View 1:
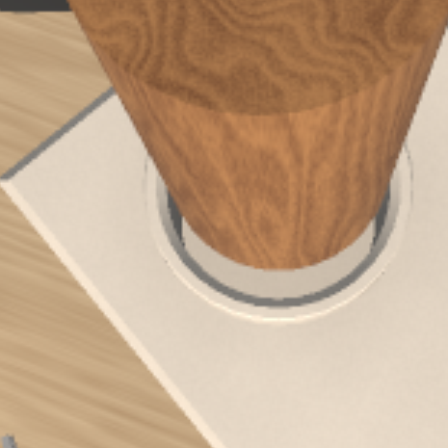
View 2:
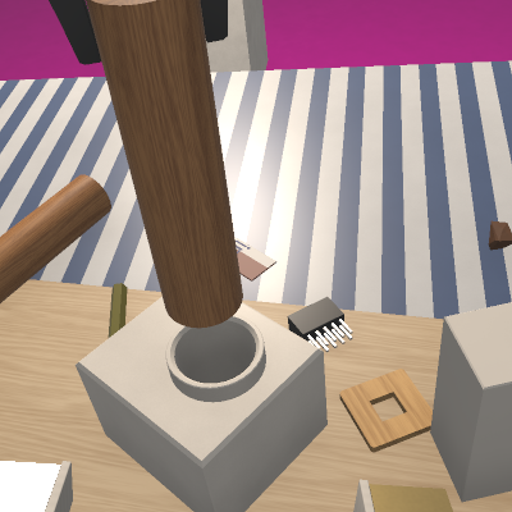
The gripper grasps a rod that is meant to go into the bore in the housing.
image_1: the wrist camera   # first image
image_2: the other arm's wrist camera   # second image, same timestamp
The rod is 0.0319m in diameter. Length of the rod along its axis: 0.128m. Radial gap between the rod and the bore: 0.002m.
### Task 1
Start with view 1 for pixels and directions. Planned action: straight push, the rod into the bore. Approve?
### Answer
Yes. It's lined up and straight, so slide it straight in.
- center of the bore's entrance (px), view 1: (278, 185)
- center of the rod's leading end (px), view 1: (278, 159)
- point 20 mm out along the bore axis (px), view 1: (278, 167)
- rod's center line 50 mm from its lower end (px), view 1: (273, 95)
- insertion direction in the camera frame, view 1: [0.03, 0.18, 0.98]
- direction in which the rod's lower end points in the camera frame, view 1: [0.04, 0.18, 0.98]
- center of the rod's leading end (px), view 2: (203, 298)
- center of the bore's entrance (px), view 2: (214, 348)
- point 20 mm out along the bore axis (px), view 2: (207, 316)
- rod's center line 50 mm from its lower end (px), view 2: (184, 200)
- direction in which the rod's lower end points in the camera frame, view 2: [0.11, 0.71, 0.69]
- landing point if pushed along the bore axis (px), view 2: (214, 347)
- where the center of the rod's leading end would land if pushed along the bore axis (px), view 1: (278, 187)
